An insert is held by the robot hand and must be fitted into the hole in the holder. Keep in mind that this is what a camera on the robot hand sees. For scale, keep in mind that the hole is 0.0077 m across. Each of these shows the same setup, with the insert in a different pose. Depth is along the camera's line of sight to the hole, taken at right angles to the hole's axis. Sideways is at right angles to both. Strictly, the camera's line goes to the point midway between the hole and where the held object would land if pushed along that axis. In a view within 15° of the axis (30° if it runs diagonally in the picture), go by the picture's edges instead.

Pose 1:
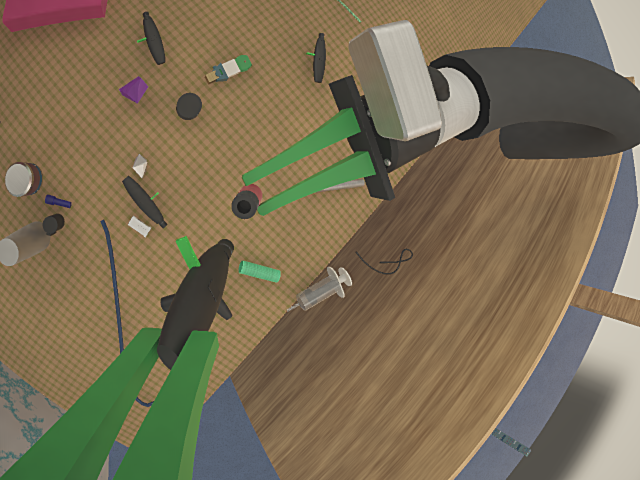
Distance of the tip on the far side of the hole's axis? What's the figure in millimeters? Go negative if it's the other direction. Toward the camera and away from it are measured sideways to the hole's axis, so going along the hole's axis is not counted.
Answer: 0.8

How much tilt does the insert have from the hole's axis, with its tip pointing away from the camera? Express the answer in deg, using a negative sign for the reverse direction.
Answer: 0

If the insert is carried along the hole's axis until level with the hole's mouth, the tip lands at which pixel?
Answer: [245, 209]

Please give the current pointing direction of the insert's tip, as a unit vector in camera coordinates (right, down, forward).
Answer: [-0.06, -0.36, 0.93]

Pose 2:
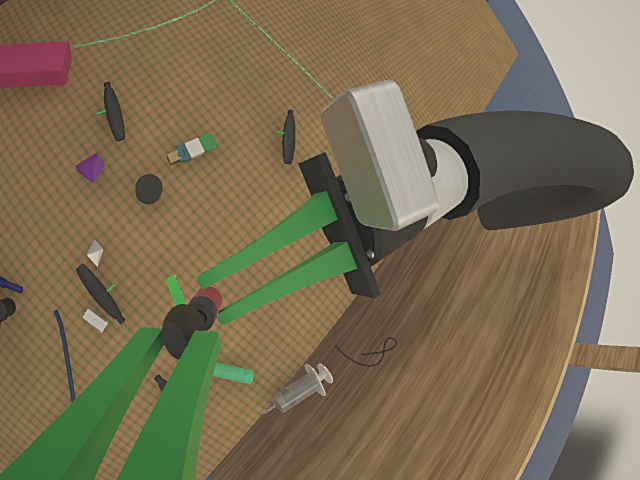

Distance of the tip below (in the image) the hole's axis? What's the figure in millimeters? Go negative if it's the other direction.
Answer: 0.0

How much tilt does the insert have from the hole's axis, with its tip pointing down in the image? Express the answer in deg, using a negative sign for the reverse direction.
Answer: 17

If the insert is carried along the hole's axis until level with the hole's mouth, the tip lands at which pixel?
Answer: [198, 317]

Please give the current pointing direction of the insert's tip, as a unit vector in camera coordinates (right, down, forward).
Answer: [-0.30, 0.18, 0.94]

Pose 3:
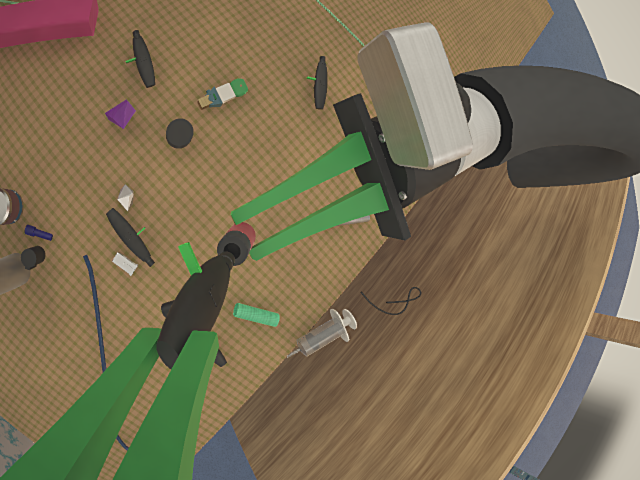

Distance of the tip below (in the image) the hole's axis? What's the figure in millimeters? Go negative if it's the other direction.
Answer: 0.0

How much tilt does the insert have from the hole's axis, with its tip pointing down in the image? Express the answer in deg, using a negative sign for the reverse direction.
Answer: 0

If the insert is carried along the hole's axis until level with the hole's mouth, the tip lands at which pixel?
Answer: [232, 251]

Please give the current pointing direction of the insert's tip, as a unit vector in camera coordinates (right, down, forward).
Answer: [-0.06, -0.27, 0.96]

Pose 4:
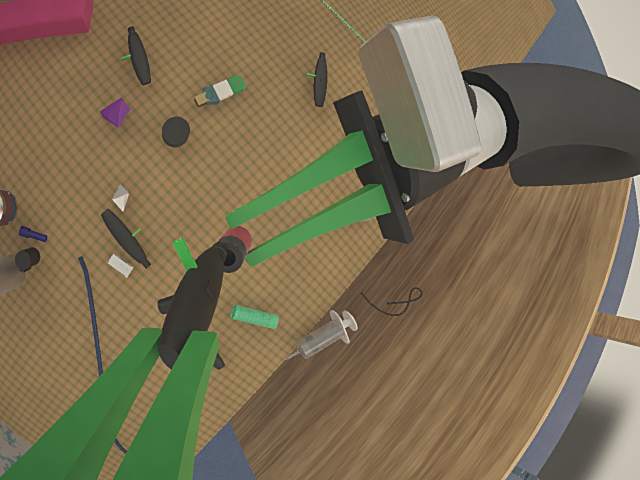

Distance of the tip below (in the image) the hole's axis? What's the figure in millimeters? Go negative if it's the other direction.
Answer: -4.3

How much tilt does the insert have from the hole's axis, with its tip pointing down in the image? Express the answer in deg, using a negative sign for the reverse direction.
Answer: -4

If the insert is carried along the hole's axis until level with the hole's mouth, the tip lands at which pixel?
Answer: [221, 248]

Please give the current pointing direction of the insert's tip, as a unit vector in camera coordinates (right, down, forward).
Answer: [-0.10, -0.34, 0.94]

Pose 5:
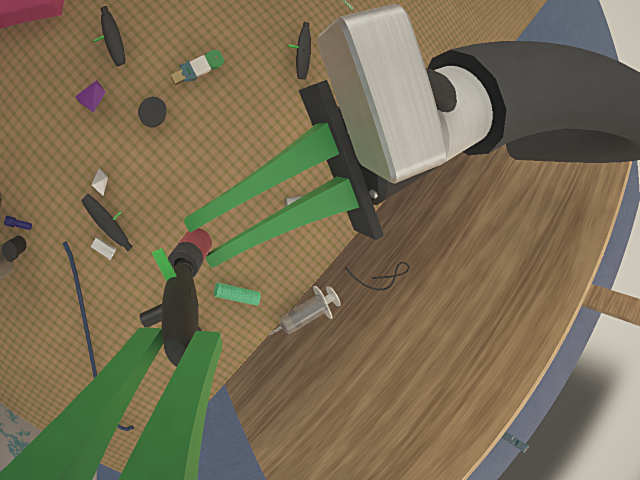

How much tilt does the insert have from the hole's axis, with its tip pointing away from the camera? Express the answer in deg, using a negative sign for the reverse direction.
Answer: 19

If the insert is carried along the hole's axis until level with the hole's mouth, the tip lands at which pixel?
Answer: [186, 266]

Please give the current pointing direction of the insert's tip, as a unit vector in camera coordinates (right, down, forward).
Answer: [-0.36, -0.21, 0.91]
